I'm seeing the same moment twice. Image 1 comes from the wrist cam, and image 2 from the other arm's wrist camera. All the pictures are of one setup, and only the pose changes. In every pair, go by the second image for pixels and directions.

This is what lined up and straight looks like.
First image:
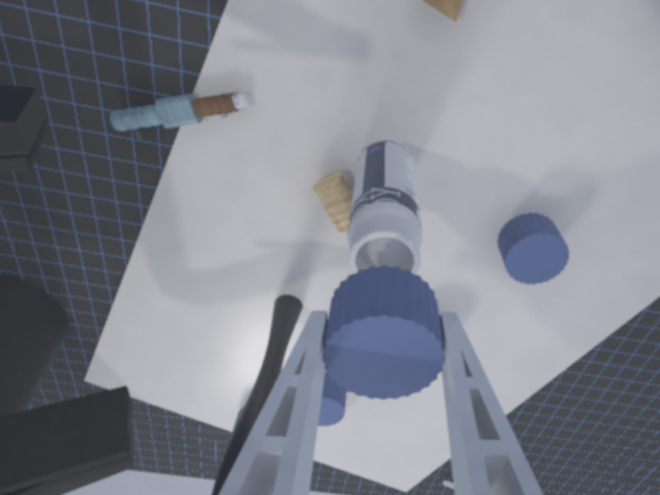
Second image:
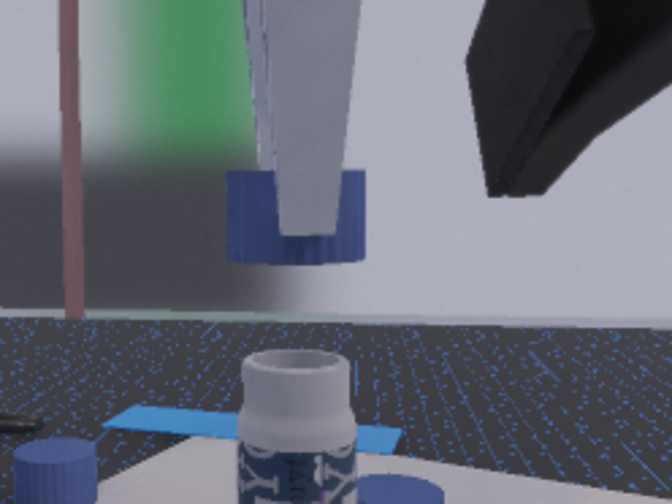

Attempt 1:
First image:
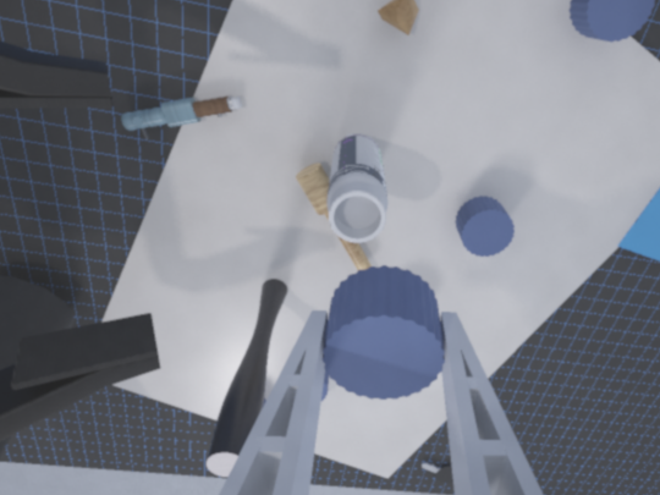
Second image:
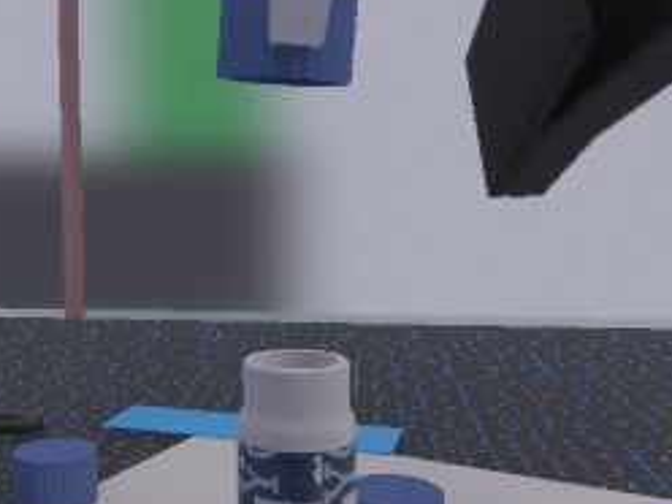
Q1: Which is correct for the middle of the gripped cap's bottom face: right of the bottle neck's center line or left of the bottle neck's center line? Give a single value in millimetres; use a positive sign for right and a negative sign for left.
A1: -2.6
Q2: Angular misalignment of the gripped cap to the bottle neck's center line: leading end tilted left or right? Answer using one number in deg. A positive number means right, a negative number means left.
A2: -5
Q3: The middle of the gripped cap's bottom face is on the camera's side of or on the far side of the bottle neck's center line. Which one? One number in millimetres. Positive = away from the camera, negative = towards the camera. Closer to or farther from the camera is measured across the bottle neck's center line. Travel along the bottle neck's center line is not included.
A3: 7.8
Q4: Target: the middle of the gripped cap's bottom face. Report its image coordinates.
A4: (283, 81)
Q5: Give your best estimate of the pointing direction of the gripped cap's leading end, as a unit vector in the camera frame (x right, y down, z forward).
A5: [-0.06, 0.99, 0.12]

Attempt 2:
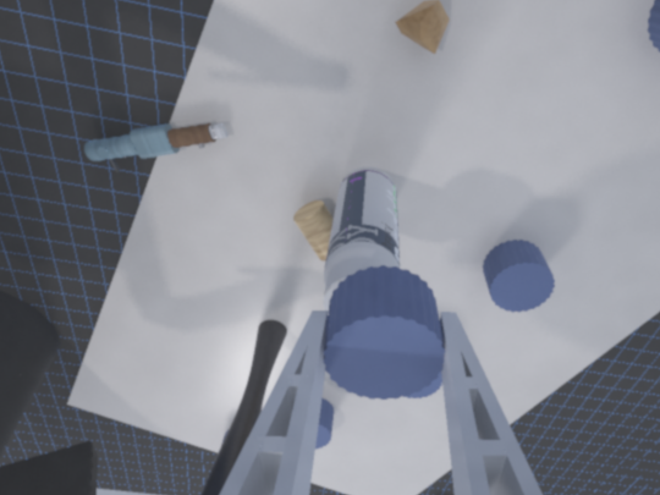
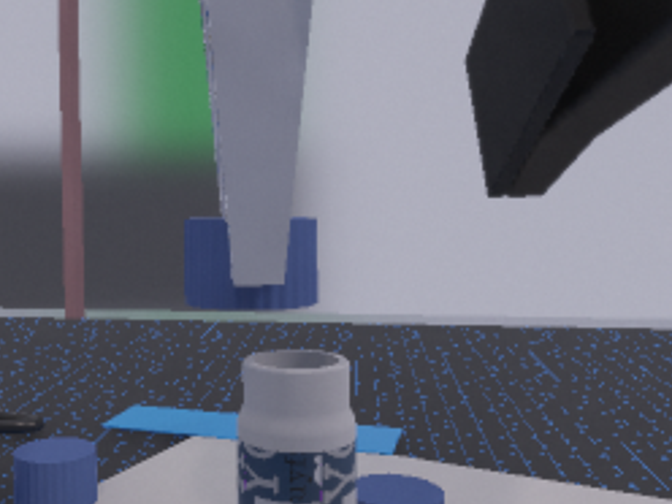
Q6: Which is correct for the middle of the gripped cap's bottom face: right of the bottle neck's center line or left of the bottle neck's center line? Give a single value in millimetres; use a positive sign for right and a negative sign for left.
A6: -10.6
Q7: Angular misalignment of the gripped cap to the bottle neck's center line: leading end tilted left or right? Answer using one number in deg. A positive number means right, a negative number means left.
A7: 0
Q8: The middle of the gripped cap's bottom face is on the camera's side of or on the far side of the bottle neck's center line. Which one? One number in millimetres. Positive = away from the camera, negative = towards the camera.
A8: 6.7
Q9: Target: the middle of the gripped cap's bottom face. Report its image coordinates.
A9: (251, 302)
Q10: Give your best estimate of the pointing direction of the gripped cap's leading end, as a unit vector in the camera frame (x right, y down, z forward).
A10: [0.01, 1.00, 0.04]

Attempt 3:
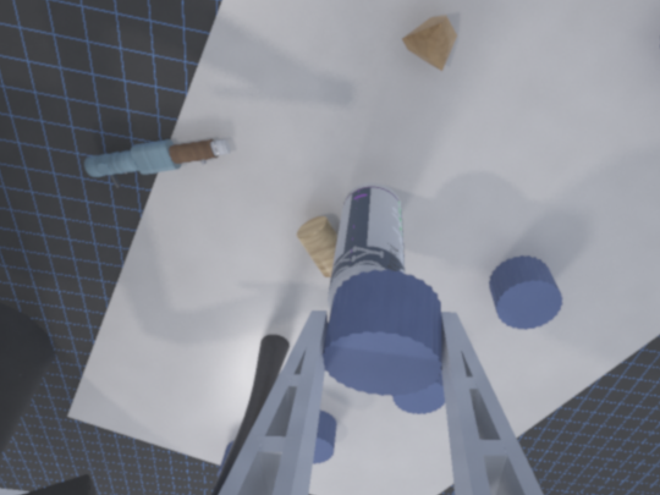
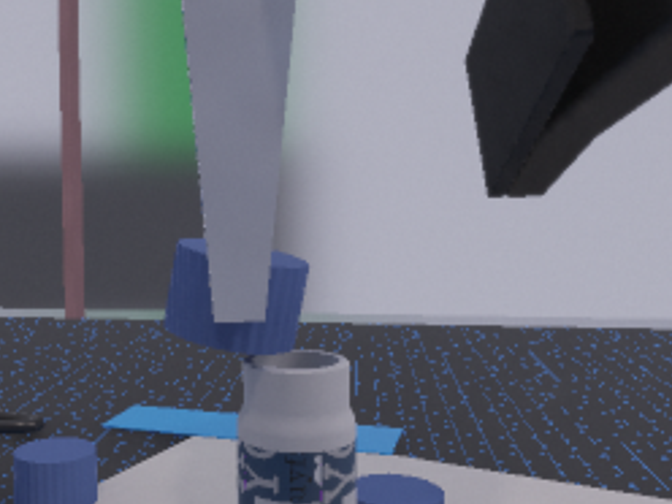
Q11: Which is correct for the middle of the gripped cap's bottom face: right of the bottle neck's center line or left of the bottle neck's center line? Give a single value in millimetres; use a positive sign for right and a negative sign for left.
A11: -16.0
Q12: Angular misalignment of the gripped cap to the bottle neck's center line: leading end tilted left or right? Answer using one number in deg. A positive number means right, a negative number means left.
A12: -11
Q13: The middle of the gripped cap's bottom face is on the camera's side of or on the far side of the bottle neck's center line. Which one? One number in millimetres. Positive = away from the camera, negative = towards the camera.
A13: 5.8
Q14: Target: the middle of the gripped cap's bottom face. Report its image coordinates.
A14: (228, 334)
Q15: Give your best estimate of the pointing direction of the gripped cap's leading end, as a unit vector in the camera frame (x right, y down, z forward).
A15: [-0.17, 0.98, 0.13]

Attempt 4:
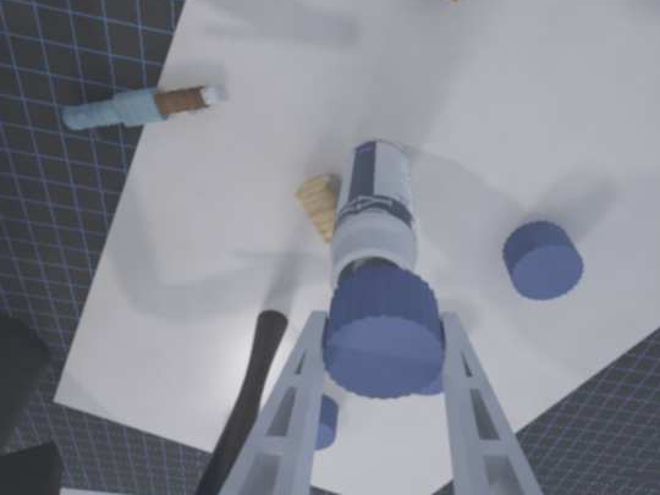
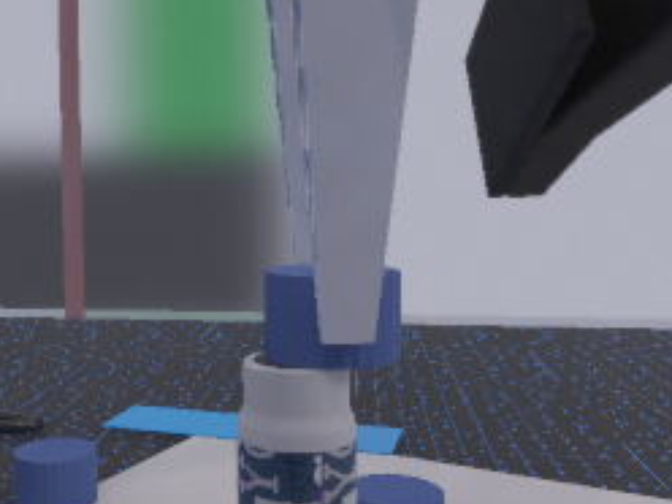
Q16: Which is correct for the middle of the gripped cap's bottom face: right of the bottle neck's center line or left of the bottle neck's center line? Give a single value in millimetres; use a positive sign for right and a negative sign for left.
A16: 8.4
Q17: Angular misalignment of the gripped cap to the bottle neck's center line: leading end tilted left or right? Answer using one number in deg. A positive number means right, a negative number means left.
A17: 0
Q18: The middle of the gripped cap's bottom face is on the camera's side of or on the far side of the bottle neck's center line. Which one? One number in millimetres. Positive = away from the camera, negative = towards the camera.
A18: 4.6
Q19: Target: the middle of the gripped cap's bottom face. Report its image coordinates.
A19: (331, 355)
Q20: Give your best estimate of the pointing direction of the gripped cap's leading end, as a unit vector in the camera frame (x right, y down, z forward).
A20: [0.01, 1.00, 0.06]

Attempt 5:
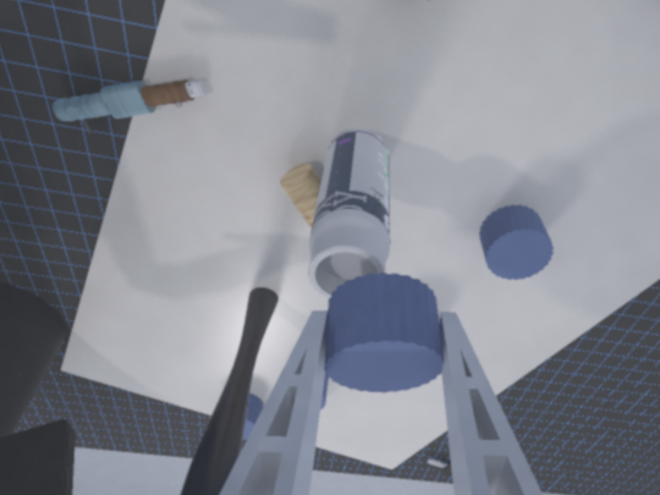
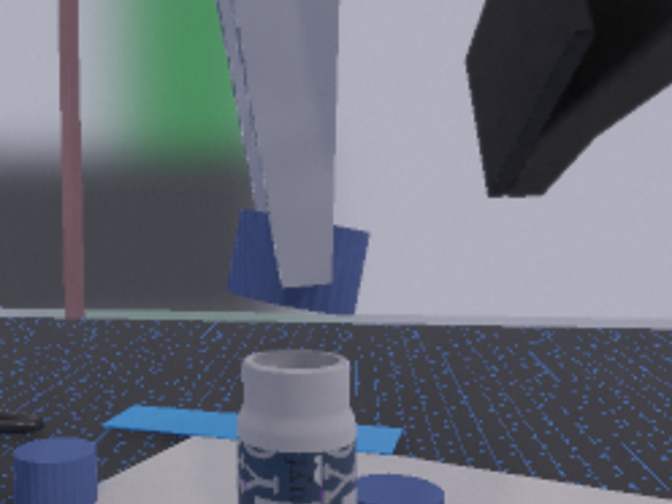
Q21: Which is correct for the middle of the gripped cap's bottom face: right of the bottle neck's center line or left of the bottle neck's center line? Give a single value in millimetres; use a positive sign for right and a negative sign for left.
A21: -1.3
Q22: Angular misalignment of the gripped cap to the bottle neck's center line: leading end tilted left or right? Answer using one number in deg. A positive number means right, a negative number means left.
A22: -11
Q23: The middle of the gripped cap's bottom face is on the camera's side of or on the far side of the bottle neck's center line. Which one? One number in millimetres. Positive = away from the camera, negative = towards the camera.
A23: 11.4
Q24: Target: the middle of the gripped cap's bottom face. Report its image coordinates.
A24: (289, 301)
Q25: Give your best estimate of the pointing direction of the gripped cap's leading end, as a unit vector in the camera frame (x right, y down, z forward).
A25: [-0.18, 0.98, 0.03]
